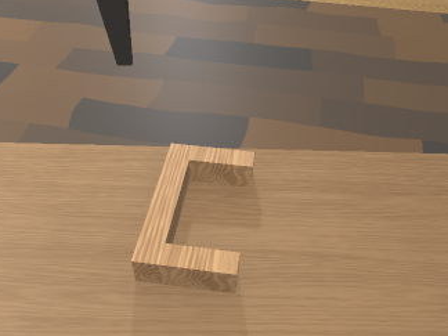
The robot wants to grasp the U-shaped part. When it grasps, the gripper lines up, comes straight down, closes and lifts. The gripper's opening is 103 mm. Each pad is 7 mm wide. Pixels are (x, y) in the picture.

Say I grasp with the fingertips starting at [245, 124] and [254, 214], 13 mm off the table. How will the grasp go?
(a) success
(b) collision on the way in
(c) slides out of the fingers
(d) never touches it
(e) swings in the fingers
a
